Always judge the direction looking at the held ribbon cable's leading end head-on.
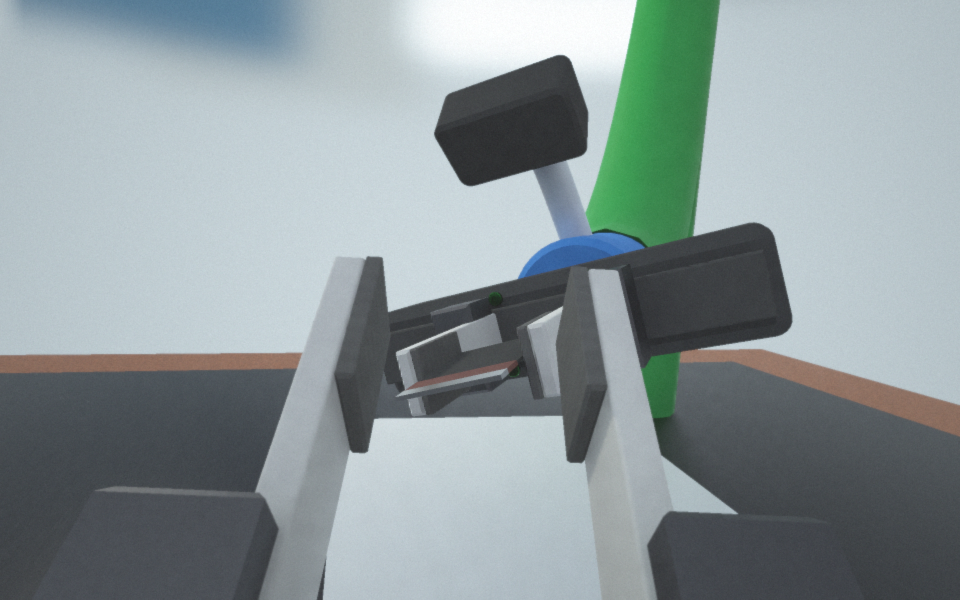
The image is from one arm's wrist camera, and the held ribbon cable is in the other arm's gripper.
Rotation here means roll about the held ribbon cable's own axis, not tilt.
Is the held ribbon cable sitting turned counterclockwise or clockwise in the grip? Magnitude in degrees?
counterclockwise, 2.3 degrees
